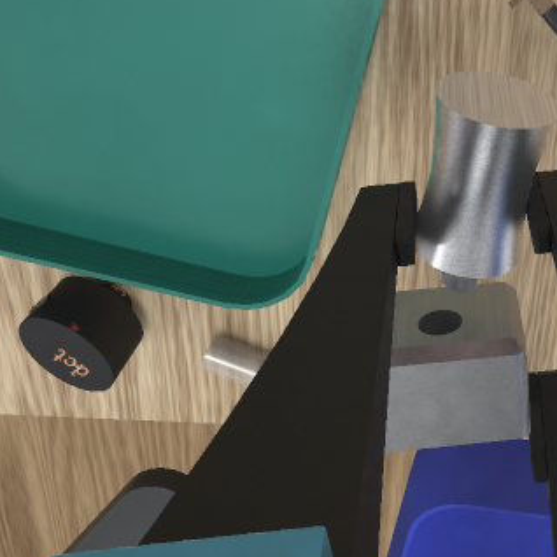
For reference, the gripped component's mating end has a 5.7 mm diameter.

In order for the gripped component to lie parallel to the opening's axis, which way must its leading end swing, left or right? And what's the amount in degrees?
right, 13°
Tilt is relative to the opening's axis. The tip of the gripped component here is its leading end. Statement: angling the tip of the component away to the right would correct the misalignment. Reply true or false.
true
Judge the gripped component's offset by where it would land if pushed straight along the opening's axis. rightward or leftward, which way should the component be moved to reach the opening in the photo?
leftward
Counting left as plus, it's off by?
-3.3 mm
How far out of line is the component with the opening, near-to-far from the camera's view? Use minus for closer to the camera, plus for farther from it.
+1.8 mm
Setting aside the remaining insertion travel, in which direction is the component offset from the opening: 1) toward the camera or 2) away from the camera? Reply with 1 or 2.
2
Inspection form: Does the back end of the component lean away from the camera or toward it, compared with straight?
The back end leans 11° toward the camera.
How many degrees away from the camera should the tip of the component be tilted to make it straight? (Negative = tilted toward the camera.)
-11°
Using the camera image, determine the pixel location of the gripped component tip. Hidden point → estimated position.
(458, 279)
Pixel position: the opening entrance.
(440, 322)
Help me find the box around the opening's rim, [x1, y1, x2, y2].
[417, 309, 462, 335]
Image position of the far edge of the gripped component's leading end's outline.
(458, 267)
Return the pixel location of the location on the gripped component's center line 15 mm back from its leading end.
(477, 193)
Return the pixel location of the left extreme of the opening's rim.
(417, 324)
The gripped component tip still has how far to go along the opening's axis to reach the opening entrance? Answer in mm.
5.6 mm
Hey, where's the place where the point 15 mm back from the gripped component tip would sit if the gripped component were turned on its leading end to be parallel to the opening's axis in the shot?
(450, 183)
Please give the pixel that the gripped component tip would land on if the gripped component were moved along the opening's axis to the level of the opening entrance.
(461, 312)
